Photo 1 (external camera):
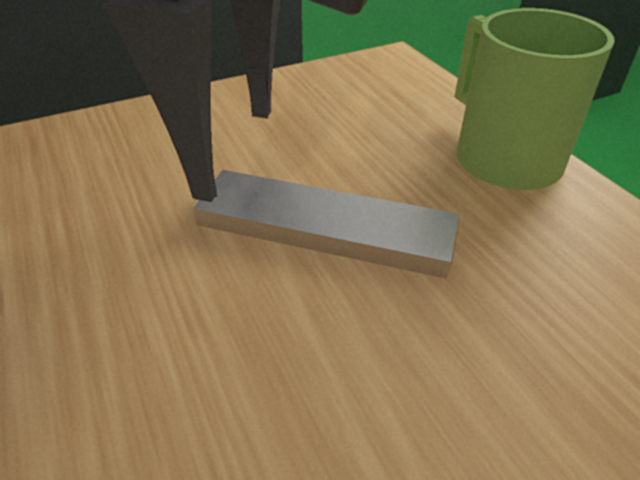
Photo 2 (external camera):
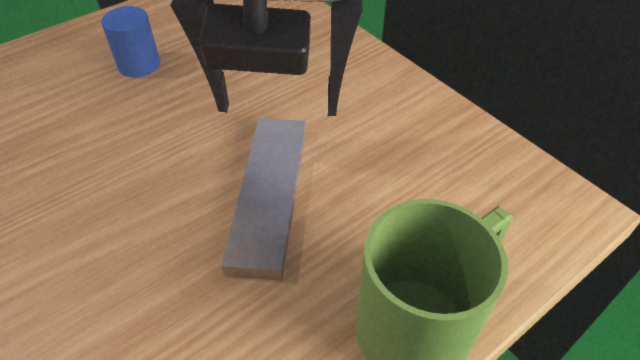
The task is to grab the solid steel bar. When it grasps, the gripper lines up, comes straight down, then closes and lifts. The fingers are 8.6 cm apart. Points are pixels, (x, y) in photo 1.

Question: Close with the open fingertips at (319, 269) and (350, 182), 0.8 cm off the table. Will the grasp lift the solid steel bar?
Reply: Yes
